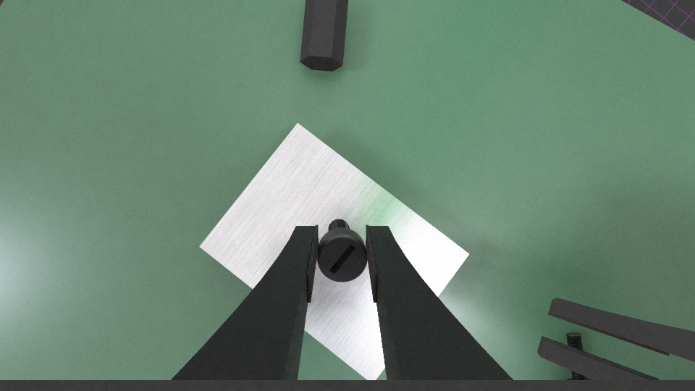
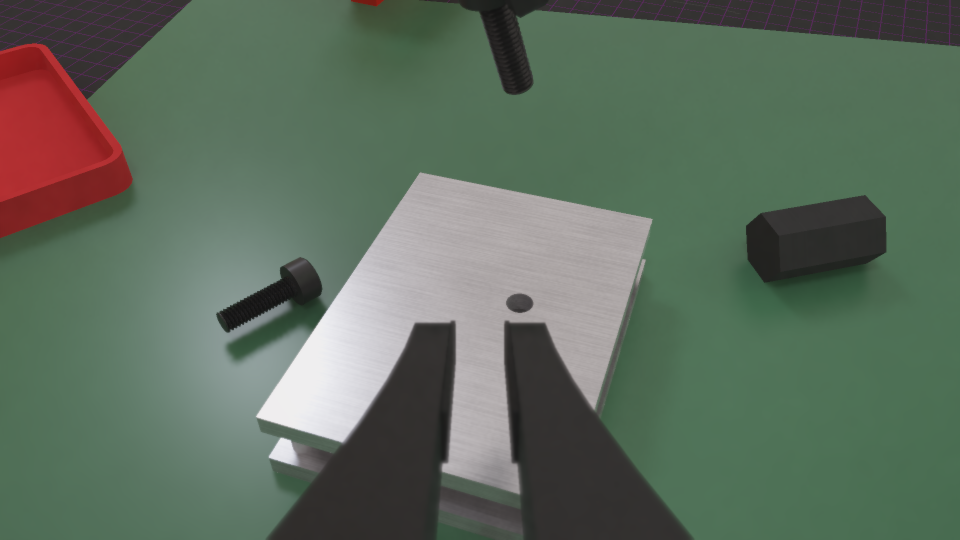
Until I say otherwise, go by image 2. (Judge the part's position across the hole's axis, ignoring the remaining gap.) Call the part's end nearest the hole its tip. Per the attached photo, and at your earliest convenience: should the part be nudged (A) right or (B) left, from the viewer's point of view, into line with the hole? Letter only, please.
A

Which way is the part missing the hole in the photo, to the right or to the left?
It's missing it to the left.

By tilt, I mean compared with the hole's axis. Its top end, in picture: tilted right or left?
left

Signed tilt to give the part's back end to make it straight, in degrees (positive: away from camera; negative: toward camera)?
+8°

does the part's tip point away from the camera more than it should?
yes

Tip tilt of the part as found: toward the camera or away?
As found, the tip is tilted 8° away from the camera.

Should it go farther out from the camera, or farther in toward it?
Farther out from the camera, 1 mm.

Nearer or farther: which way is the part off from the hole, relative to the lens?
Nearer
